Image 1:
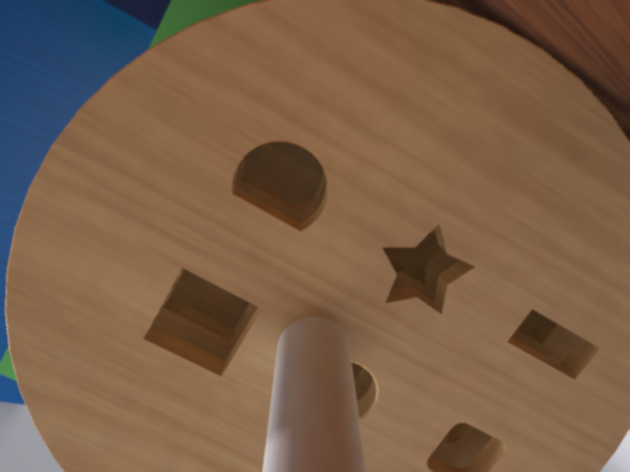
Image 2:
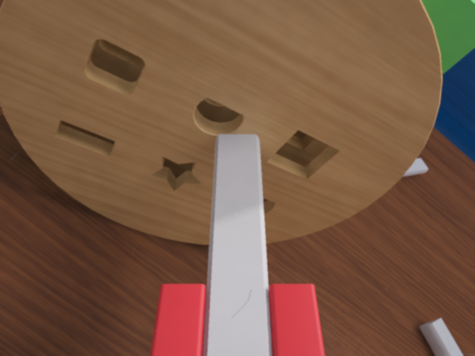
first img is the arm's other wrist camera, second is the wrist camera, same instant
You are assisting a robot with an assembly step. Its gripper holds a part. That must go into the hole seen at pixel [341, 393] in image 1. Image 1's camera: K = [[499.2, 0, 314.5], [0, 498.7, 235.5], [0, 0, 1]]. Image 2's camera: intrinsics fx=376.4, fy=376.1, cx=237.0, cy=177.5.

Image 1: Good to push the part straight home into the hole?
No. Tilt the part's back end 2.3° nearer to the camera, pivoting on its tip. Turn it 31.0° clockwise, as seen from its back end. Move the part 5.8 mm to the right and 13.9 mm further from the camera. Then guide it straight in.
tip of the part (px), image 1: (313, 348)
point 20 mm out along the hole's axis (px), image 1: (348, 447)
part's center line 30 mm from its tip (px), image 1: (314, 433)
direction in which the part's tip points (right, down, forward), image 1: [-0.01, -0.32, 0.95]
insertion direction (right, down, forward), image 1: [-0.03, -0.28, 0.96]
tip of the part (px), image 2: (237, 144)
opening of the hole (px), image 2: (218, 117)
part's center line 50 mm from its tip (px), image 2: (237, 252)
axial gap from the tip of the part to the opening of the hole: 0.5 mm
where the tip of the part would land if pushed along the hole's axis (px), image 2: (237, 143)
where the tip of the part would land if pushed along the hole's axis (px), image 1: (313, 347)
